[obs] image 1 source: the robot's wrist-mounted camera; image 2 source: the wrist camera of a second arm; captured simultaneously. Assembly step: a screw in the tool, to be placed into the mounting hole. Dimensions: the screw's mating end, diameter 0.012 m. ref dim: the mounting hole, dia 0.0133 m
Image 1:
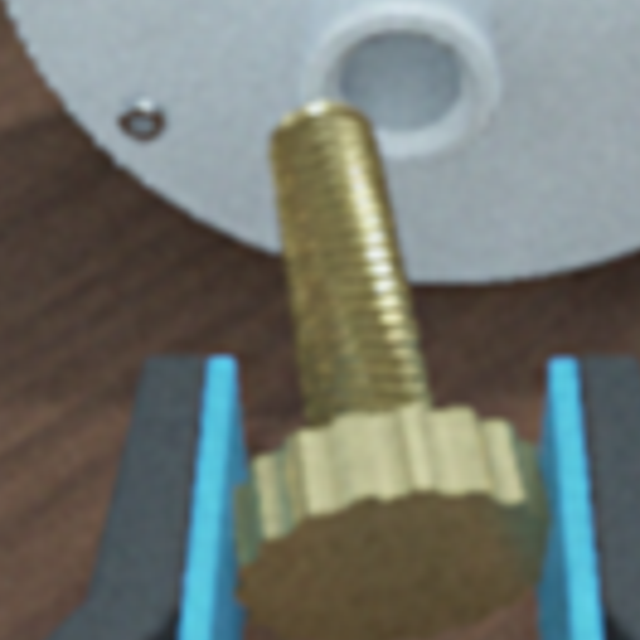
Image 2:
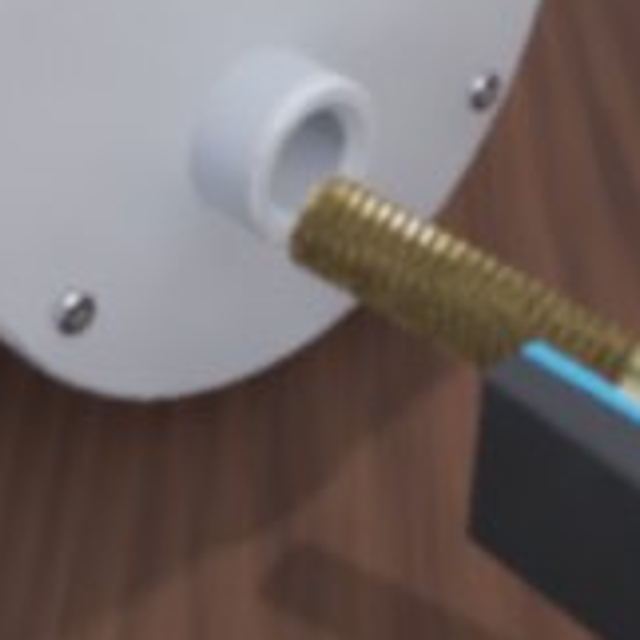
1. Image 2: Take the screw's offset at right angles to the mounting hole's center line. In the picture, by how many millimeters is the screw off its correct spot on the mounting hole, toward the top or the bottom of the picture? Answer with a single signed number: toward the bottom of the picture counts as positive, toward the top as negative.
+5 mm
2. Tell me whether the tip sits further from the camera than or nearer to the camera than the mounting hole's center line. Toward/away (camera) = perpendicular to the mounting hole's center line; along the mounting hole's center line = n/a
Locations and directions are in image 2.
Nearer
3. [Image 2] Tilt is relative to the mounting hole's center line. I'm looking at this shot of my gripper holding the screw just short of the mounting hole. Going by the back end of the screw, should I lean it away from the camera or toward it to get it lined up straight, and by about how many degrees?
Toward the camera, 11°
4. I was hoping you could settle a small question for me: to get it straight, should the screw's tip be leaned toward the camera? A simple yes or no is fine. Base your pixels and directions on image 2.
No
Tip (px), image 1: (322, 140)
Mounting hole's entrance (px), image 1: (400, 95)
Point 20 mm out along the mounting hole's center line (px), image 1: (400, 220)
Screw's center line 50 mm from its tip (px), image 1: (394, 555)
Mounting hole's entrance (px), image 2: (317, 167)
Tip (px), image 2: (316, 219)
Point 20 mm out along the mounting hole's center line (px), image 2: (440, 236)
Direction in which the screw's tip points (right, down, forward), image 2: [-0.79, -0.50, 0.36]
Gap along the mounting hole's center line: 8 mm
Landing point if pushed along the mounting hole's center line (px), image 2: (268, 190)
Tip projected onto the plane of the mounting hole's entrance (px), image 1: (324, 91)
